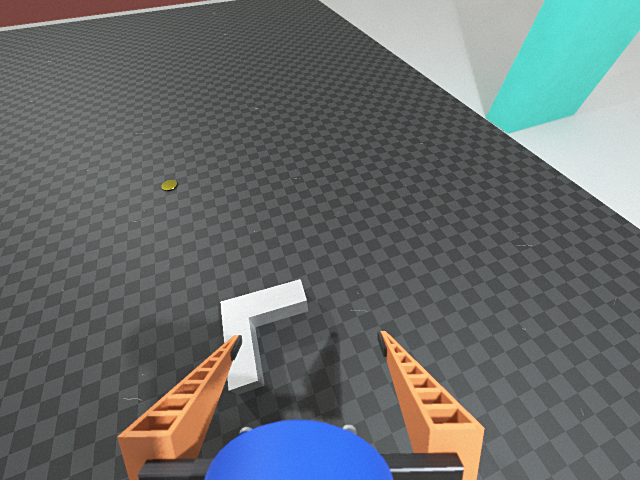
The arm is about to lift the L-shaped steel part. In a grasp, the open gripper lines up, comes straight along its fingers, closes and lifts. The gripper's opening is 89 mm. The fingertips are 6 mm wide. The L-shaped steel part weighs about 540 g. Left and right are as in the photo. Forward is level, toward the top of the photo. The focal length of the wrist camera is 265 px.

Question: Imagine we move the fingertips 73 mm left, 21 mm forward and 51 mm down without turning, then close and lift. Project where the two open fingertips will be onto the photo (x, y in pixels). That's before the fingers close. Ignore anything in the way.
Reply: (178, 331) and (280, 328)

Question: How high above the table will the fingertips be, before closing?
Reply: 16 mm

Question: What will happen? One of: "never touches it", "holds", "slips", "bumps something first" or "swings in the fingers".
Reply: holds
